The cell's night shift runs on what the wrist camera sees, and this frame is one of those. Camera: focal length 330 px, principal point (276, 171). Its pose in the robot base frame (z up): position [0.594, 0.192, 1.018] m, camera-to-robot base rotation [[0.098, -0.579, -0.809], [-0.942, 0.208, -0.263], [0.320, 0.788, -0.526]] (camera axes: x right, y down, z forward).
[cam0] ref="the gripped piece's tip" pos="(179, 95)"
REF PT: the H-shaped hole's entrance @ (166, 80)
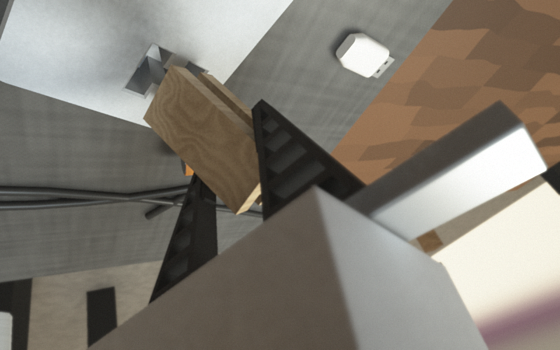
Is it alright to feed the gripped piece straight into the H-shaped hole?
No. Swing the gripped piece's back end 27° left and 7° toward the camera, pivoting on its tip. Move the gripped piece 3.4 mm left and 3.4 mm away from the camera. Then slide it straight in.

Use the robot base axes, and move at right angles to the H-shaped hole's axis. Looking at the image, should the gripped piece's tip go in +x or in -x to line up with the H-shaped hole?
-x

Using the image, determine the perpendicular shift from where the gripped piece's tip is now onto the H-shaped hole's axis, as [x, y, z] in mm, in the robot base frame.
[-3.5, 3.3, 0.0]

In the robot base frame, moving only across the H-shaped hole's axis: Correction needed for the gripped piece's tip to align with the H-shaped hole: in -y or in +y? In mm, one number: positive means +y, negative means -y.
+3.3

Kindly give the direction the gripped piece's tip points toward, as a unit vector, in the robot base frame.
[0.10, 0.46, -0.88]

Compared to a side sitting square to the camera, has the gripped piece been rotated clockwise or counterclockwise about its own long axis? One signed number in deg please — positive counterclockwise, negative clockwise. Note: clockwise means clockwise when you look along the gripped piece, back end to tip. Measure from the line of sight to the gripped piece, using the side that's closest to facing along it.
+24
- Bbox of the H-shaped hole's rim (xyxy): [125, 48, 205, 107]
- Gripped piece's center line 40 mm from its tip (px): (251, 165)
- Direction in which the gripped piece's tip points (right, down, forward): [-0.70, -0.66, 0.26]
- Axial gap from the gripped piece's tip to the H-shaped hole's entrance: 14.1 mm
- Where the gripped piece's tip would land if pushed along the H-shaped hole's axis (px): (173, 72)
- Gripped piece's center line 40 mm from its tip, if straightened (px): (200, 181)
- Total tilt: 28°
